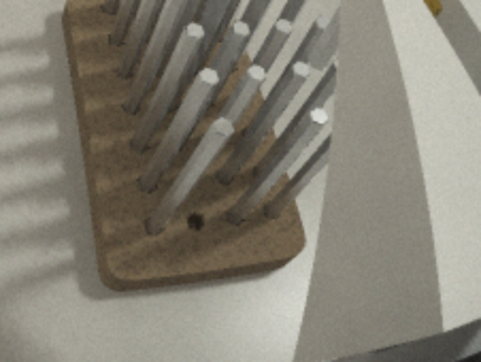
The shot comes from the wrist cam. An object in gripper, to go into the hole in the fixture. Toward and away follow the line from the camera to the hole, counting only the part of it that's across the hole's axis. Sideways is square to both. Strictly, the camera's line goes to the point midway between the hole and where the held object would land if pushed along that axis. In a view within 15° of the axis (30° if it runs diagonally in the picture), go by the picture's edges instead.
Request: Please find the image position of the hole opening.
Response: (195, 221)
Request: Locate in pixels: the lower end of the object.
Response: (317, 62)
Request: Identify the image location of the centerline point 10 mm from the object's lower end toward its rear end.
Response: (336, 32)
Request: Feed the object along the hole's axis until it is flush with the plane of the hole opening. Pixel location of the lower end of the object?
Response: (212, 203)
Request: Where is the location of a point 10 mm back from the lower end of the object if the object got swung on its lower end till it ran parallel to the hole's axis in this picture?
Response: (336, 32)
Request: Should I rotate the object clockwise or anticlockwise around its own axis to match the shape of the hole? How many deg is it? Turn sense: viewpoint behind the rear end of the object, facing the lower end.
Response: Unclear from this view: probably between 11° clockwise and 20° anticlockwise. I'd look again from closer, or from another side.
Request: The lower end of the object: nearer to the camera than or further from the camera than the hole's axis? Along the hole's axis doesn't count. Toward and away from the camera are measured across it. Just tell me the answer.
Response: further
